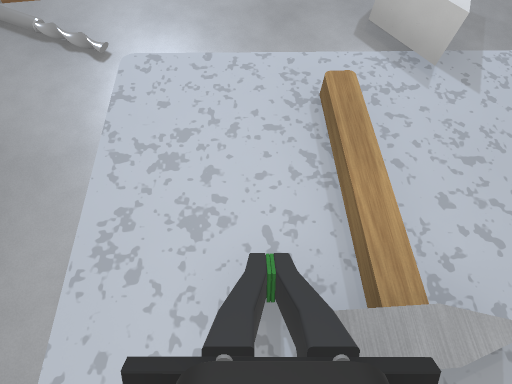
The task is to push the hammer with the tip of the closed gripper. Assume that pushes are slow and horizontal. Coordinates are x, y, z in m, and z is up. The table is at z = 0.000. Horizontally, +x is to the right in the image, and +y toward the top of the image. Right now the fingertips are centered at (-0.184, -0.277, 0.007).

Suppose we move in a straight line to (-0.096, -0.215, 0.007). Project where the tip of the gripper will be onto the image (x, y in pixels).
(410, 166)

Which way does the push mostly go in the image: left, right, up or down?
right

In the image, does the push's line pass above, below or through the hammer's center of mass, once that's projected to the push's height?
Above it

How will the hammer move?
It slides, and turns clockwise by about 45° (seen from above).
